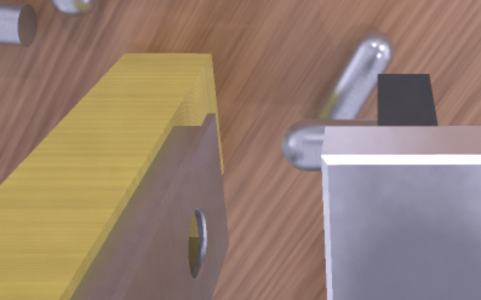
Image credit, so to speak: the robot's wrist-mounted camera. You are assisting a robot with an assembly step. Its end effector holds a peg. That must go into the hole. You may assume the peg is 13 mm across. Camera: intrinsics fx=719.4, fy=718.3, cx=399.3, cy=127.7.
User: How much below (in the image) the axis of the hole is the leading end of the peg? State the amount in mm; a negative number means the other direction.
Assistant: -23.5
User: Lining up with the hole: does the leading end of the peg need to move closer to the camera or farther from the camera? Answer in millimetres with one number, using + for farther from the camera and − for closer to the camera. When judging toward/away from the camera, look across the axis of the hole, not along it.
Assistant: -3.9
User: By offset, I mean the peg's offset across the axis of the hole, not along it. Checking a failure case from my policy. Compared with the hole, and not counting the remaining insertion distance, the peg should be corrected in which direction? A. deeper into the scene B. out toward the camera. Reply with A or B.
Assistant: B
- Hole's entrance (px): (197, 243)
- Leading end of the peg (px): (281, 145)
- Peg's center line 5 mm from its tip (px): (302, 145)
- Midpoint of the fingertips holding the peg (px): (402, 136)
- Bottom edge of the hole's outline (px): (197, 278)
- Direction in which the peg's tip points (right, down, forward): [-1.00, 0.00, -0.03]
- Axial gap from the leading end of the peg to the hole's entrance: 19.0 mm
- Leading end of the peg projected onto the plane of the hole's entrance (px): (203, 145)
